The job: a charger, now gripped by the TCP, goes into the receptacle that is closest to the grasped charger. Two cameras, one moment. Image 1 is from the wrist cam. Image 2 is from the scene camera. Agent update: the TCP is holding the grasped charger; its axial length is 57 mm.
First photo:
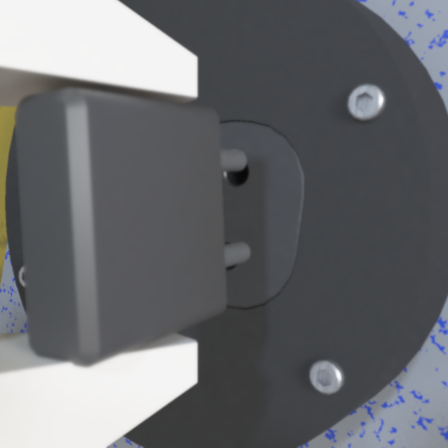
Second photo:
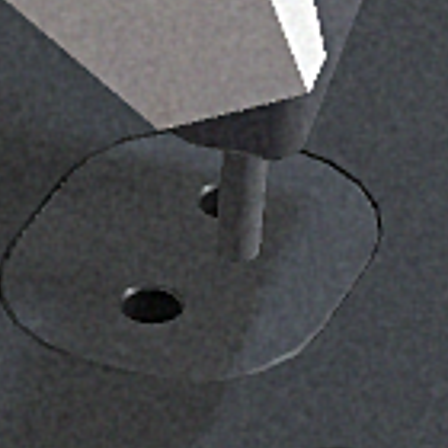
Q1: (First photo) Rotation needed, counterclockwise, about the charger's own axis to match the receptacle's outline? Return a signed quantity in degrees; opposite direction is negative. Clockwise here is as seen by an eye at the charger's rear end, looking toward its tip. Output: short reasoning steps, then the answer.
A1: Across its tip, its midline runs from [237, 150] to [242, 261]
Matched to the receptacle, that would run from [246, 150] to [234, 260]
So it's rolled about 9° counterclockwise
Answer: -9
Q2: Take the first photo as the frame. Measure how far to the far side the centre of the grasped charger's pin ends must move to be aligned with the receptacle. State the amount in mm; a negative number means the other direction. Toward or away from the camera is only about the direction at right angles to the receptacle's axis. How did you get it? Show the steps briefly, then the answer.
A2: The first photo: tip at [240, 206], receptacle at [231, 214]
The second photo: tip at [260, 193], receptacle at [190, 251]
Let g be the gap along the axis, d the offset away from the first photo's camera, and s the offset downward in the first photo
s ≈ -1.7 mm
In the first photo it looks -1.9 mm out along the axis: 0.52 g + 0.85 d + 0.01 s = -1.9
In the second photo it looks 5.8 mm out along the axis: 0.81 g + 0.12 d - 0.58 s = 5.8
Solving: g = 6.9 mm, d = -6.4 mm
Answer: +6.4
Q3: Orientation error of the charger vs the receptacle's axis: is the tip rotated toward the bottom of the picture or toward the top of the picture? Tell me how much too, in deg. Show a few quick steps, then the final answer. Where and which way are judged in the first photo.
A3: Tip at [240, 206]
50 mm back along its center line: [78, 226]
If it were straight, that would be at [63, 212]
The difference has a component of 14.8 px toward the bottom of the picture
At about 6.9 px/mm, that's 14.8 / 6.9 = 2.1 mm
Its rear end leans asin(2.1 / 50) = 2° that way, so its tip points toward the top of the picture
Answer: 2 degrees up
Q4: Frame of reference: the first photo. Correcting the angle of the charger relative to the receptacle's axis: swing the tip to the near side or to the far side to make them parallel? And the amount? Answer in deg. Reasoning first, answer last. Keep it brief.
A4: If it were straight, the charger would be seen about 31° from end-on
It's seen about 27° from end-on
Its rear end leans 31 - 27 = 4° to the near side, so its tip points to the far side
Answer: 4 degrees to the near side
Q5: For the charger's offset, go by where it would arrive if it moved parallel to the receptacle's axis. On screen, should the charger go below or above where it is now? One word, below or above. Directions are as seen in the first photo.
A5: below
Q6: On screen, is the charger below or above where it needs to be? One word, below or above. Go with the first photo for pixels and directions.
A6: above
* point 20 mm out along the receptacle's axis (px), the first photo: [177, 217]
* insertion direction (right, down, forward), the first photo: [0.65, -0.04, 0.76]
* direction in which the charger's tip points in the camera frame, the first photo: [0.60, -0.08, 0.80]
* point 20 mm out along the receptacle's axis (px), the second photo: [193, 82]
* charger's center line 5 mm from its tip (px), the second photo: [264, 152]
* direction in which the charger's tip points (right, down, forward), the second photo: [-0.09, 0.71, 0.70]
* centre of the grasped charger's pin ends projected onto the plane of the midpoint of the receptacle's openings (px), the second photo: [258, 250]
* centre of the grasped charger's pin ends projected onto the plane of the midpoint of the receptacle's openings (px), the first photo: [256, 205]
